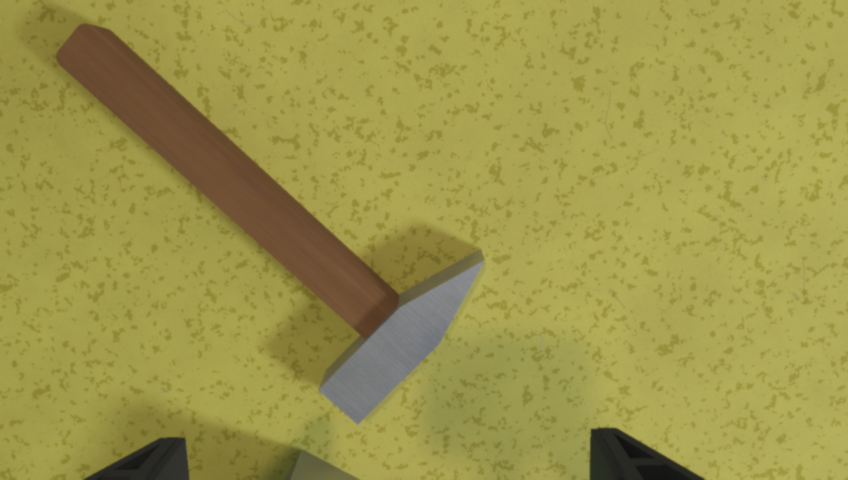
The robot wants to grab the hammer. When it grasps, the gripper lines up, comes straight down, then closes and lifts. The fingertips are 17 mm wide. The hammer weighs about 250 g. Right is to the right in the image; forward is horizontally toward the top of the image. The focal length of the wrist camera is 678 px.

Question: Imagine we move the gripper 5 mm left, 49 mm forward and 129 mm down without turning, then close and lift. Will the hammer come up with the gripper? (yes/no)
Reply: no

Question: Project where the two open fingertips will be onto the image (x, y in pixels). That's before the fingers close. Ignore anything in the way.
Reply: (282, 181) and (504, 175)

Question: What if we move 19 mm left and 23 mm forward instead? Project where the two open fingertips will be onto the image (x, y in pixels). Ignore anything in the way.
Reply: (92, 369) and (504, 360)

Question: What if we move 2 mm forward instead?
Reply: (189, 465) and (589, 456)

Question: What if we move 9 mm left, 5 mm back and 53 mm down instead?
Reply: (222, 394) and (515, 387)

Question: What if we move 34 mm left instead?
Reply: (34, 472) and (432, 463)
